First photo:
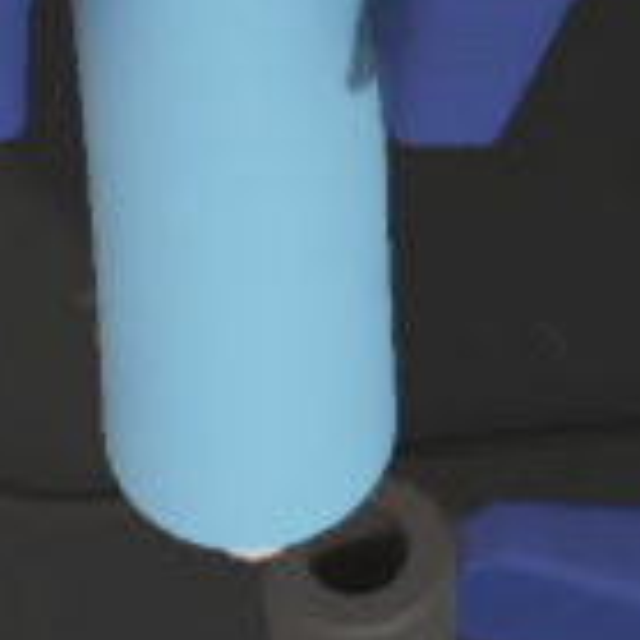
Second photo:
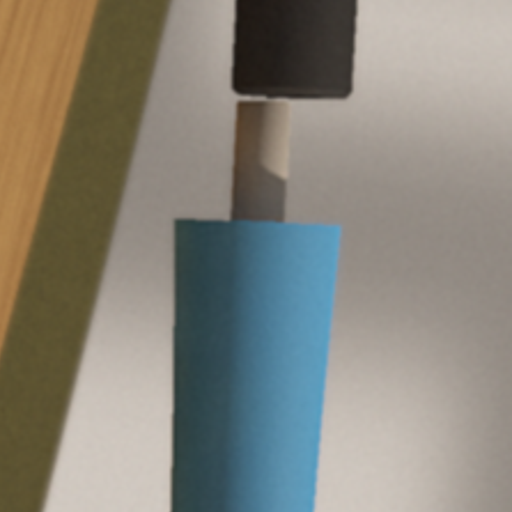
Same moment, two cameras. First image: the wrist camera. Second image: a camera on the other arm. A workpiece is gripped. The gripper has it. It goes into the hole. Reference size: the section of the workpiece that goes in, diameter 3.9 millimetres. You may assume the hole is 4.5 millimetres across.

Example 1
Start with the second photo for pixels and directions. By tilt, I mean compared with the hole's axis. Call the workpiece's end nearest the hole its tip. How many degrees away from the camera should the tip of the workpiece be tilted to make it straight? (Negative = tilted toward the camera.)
-1.9°
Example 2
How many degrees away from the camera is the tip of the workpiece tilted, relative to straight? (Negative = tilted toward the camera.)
1.9°
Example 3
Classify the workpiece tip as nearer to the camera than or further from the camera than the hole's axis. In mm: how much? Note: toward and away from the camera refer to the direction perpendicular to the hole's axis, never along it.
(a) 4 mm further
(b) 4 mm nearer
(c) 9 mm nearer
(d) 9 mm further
a
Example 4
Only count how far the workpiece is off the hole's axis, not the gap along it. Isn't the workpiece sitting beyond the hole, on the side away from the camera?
Yes
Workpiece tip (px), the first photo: x=254, y=520
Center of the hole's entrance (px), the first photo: x=357, y=549
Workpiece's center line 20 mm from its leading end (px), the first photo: x=241, y=263
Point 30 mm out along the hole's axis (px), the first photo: x=331, y=138
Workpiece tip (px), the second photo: x=263, y=101
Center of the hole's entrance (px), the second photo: x=291, y=96
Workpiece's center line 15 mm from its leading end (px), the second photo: x=252, y=315
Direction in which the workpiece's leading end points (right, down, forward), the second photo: [0.05, -0.99, -0.10]
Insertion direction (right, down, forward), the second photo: [0.04, -0.99, -0.13]
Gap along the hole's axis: 0 mm
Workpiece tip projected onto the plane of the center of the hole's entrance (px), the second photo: x=263, y=98
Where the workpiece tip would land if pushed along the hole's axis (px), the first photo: x=254, y=522
